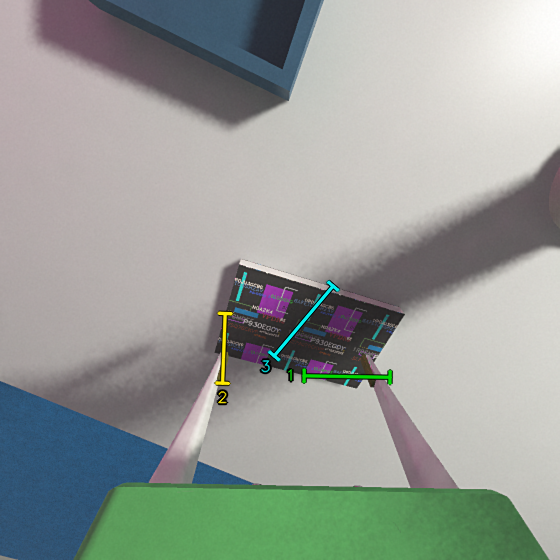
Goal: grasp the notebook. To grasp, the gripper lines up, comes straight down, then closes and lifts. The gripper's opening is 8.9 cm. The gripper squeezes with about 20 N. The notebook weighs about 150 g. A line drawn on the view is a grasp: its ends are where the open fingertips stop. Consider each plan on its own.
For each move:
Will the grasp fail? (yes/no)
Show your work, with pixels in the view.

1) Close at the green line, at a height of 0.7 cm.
Open fingertips: (304, 375) and (390, 377)
Way in: clear.
The fingers overlap it by 0.6 cm from their tips.
They only catch its edge, so the first finger pushes it aside.
Answer: yes

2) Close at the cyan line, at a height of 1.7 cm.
Open fingertips: (274, 355) and (333, 286)
Way in: clear.
Between the pads: nothing. They close 0.4 cm short of it.
Answer: yes
